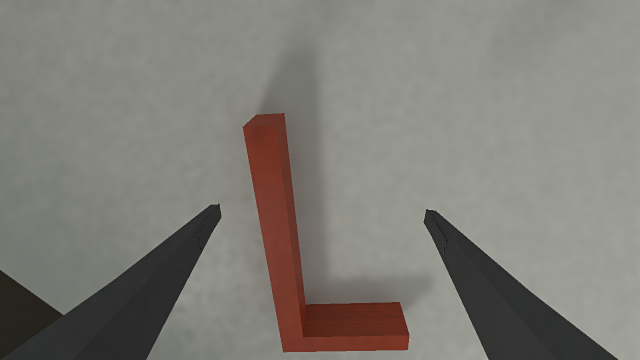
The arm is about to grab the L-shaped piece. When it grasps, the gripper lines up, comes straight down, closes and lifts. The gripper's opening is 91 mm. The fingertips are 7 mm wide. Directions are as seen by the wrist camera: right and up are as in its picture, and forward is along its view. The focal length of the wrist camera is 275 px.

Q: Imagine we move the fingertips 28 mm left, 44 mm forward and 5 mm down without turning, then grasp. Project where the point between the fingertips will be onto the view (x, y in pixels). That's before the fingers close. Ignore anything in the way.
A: (275, 212)

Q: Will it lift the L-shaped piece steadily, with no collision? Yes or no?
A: Yes

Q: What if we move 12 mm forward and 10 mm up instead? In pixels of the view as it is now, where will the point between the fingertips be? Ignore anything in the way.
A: (322, 189)

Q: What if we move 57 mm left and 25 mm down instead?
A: (194, 268)

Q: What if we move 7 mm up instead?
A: (322, 197)

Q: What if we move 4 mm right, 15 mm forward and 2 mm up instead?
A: (329, 204)

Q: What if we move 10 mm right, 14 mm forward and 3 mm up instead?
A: (341, 202)
